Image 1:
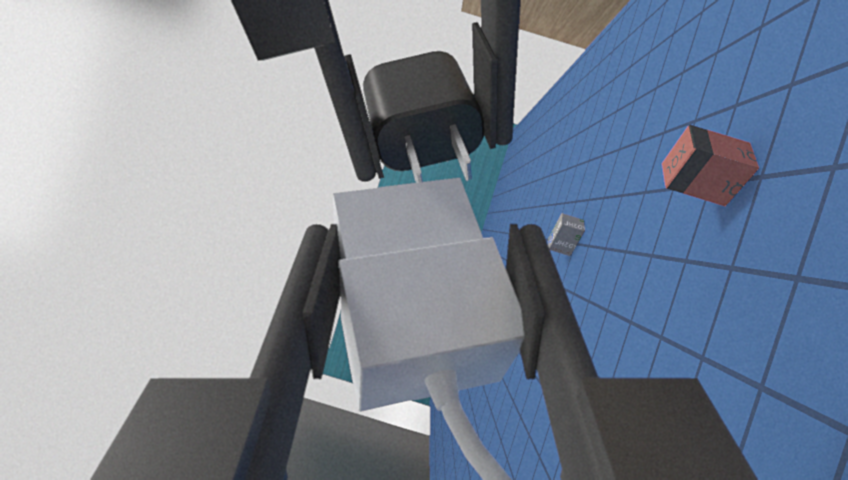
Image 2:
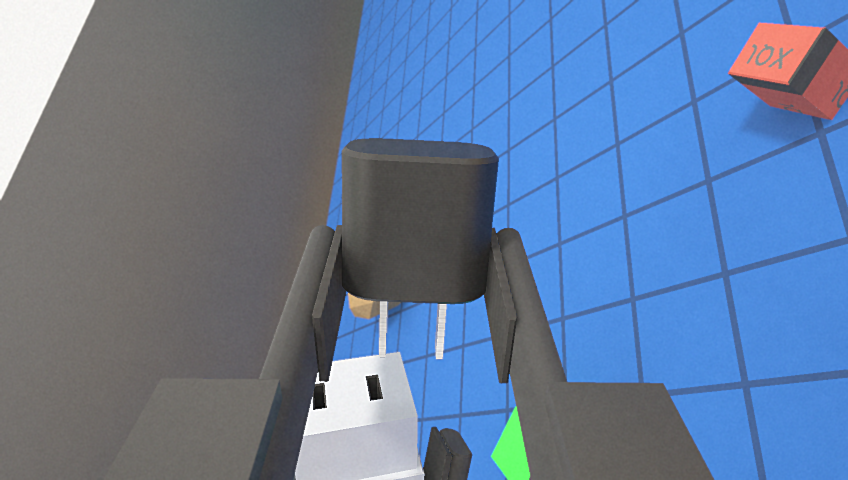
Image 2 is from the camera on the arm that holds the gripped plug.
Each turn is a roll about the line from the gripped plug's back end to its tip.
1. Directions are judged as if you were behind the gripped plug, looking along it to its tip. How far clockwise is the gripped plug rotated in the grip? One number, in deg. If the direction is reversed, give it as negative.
0
